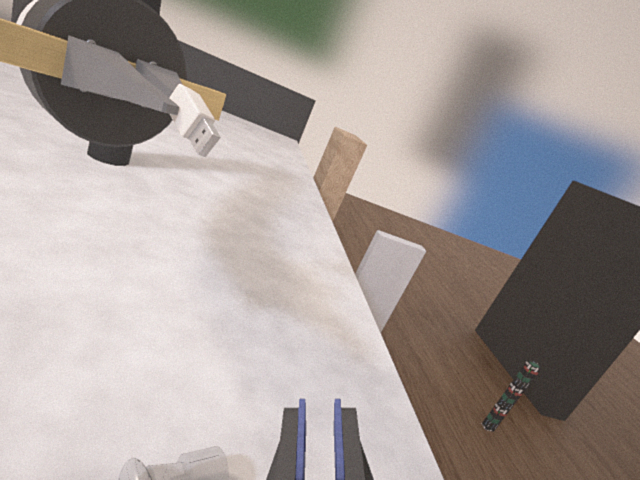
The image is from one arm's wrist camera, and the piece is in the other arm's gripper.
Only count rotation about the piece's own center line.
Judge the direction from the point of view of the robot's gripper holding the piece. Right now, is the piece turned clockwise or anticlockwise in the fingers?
anticlockwise

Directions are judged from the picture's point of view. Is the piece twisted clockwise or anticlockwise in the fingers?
clockwise

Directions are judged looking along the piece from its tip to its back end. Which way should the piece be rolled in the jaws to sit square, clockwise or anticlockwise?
anticlockwise
